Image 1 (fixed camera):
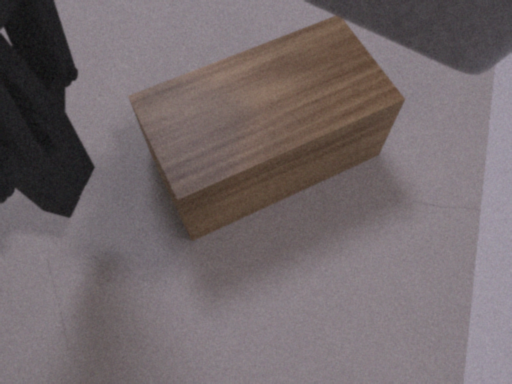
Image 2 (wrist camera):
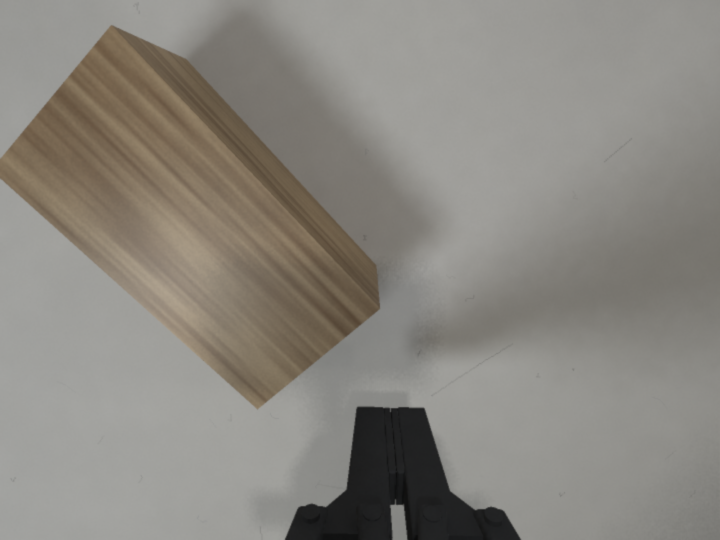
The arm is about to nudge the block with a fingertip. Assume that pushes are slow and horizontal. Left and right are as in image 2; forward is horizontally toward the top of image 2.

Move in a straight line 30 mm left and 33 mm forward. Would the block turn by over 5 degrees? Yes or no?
No

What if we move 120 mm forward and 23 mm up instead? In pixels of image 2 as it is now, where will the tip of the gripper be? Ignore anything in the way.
(406, 30)

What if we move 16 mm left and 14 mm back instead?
(346, 452)
